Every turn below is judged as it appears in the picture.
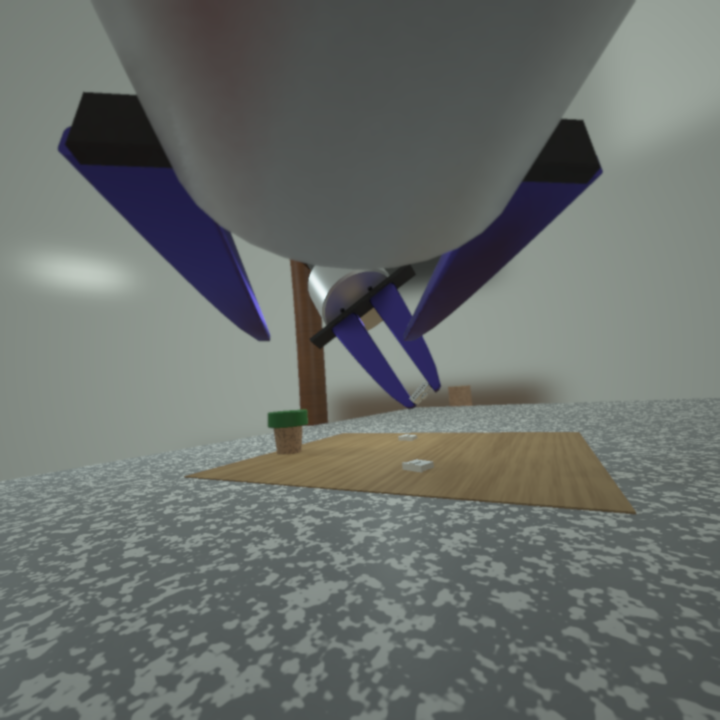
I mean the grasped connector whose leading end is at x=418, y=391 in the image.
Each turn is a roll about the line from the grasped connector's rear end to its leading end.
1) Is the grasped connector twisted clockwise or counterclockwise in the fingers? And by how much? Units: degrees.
14° counterclockwise

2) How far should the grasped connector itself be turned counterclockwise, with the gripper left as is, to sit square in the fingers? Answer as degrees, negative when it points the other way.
-14

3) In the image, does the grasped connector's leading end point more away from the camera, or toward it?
Toward
